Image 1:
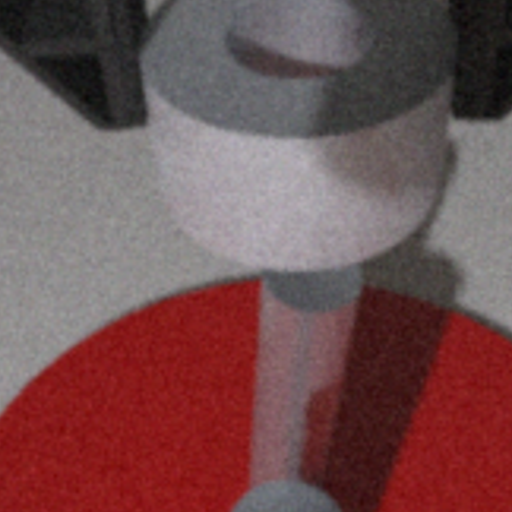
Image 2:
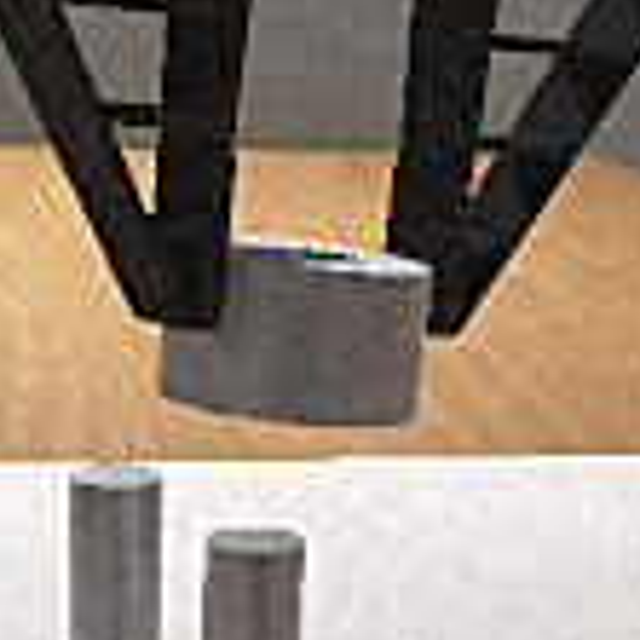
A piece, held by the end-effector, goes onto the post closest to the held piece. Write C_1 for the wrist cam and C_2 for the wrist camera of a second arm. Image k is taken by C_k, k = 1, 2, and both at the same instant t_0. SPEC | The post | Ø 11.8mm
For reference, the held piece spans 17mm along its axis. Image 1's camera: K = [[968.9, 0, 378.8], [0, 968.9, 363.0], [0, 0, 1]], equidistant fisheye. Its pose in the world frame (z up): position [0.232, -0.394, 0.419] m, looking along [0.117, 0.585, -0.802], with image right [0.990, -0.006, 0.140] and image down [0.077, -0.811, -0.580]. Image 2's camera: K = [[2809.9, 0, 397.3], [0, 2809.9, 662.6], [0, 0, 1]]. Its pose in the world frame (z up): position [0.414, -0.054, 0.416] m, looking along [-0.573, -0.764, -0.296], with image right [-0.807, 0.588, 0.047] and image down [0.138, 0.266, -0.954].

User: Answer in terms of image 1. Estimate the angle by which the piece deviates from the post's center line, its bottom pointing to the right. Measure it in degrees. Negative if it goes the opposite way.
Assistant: +5

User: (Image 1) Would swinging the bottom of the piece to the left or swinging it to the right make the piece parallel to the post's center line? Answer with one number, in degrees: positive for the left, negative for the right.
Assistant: +5

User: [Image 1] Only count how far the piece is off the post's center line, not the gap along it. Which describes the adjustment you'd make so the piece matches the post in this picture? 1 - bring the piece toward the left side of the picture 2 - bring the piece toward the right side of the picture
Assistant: 2

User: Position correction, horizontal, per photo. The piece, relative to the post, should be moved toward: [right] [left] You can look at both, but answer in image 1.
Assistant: Right
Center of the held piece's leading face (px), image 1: [300, 165]
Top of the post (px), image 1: [312, 273]
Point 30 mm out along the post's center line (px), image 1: [340, 71]
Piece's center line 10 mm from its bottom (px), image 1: [299, 93]
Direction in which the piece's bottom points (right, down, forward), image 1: [-0.04, 0.57, 0.82]
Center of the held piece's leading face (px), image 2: [285, 404]
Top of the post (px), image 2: [255, 539]
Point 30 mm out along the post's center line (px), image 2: [263, 283]
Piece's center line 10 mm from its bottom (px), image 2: [294, 318]
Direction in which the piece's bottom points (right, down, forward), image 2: [-0.12, 0.97, 0.23]
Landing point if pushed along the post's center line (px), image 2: [280, 538]
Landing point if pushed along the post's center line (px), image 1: [289, 264]

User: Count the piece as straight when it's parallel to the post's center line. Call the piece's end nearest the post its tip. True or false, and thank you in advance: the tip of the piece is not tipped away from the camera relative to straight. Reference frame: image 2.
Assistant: True

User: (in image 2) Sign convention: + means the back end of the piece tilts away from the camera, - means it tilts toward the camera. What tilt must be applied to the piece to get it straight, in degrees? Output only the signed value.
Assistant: -4
